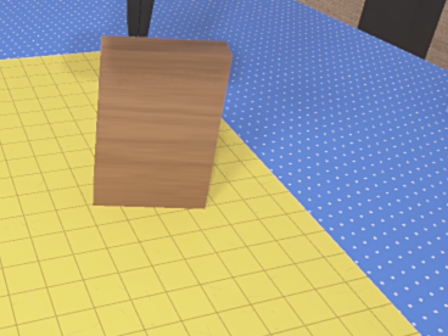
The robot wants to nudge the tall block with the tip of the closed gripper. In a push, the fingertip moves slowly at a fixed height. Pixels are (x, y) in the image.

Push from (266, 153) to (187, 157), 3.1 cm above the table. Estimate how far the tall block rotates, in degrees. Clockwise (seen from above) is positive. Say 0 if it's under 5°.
0

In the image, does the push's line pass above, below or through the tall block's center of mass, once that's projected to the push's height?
Through it

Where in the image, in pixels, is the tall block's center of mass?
(156, 127)

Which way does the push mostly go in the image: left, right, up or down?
left
